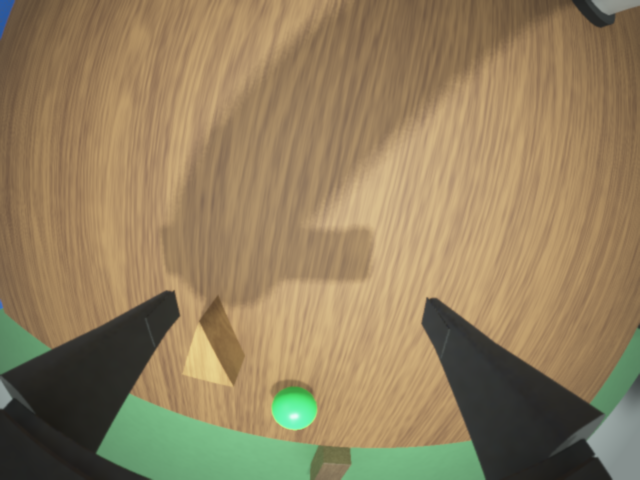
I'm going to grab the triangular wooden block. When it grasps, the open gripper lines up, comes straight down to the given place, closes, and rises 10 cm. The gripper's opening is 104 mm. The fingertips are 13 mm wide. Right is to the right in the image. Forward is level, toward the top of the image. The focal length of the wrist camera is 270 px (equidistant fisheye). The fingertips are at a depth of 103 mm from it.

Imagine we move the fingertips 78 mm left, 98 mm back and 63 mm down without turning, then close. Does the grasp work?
Yes

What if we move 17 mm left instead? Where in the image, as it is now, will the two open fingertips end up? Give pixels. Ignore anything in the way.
(147, 299) and (382, 312)

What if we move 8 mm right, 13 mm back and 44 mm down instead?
(229, 287) and (409, 290)

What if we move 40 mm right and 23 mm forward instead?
(260, 254) and (511, 256)

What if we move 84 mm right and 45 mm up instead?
(405, 394) and (615, 337)

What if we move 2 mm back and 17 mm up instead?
(159, 327) and (437, 338)

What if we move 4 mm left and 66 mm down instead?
(220, 253) and (382, 256)

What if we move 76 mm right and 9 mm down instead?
(354, 299) and (540, 289)
